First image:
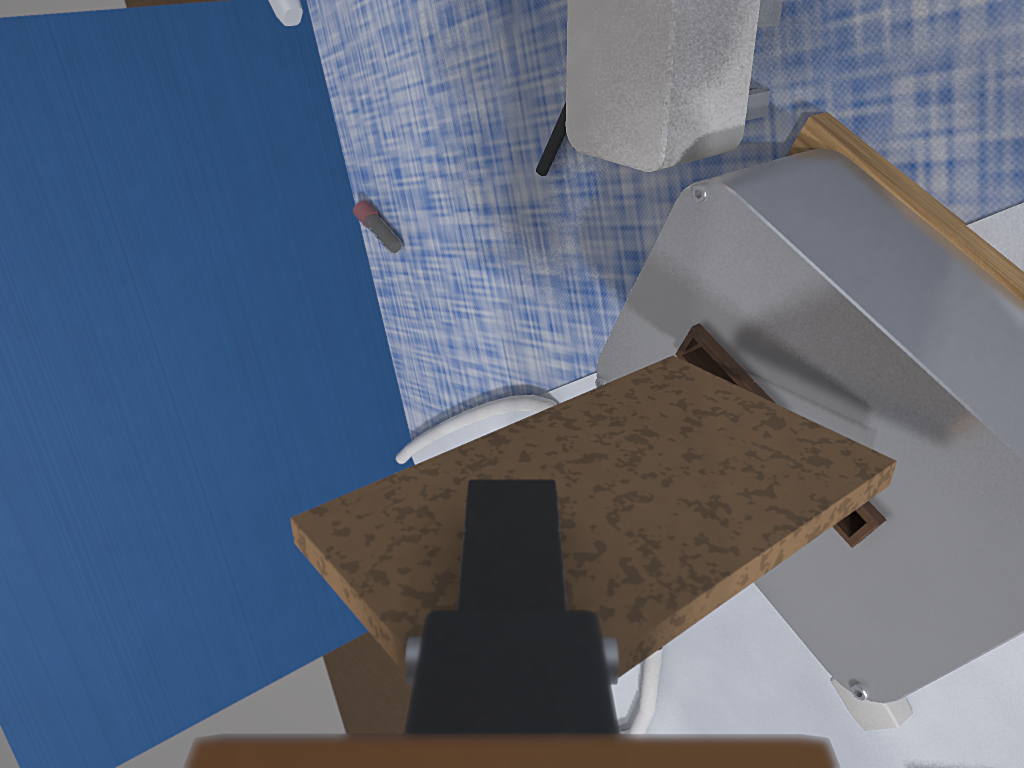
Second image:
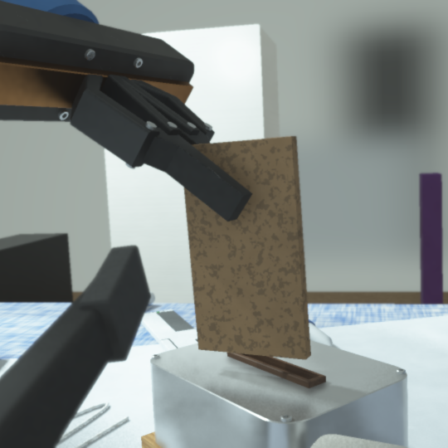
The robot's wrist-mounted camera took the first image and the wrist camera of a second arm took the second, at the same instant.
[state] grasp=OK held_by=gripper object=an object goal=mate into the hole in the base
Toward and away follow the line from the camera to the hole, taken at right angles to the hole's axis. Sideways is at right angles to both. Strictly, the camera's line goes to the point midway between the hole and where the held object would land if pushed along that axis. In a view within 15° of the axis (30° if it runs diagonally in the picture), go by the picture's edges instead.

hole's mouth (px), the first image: (767, 432)
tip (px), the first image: (770, 413)
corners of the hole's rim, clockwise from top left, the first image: (692, 337), (866, 522), (849, 537), (681, 355)
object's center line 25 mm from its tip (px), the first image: (691, 455)
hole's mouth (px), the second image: (272, 362)
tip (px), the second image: (252, 352)
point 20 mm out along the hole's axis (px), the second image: (271, 320)
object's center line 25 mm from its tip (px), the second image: (248, 298)
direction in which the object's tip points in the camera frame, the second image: [0.07, 0.99, 0.12]
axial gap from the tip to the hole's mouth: 7 mm
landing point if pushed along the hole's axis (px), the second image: (253, 368)
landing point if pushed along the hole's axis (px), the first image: (792, 401)
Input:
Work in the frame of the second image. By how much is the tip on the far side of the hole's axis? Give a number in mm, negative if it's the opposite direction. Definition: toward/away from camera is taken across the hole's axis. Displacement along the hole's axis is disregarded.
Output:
-7
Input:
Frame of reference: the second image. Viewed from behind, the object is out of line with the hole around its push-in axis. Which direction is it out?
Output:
Counterclockwise
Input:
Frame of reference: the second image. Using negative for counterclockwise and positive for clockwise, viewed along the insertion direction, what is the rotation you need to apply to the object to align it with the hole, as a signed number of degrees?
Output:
+25°
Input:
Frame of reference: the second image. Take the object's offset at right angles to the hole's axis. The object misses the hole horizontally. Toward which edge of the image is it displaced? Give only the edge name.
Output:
left
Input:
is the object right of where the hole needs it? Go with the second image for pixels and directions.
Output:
no
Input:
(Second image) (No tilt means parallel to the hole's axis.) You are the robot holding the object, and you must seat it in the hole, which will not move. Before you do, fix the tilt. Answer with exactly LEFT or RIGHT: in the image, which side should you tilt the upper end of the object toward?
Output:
RIGHT
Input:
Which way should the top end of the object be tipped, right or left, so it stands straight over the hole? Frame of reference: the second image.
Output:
It should be tipped right.
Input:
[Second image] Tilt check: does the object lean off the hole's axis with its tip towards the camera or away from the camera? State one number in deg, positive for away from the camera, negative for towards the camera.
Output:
1
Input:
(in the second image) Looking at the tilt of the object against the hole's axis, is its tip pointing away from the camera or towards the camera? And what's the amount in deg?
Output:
1 deg away
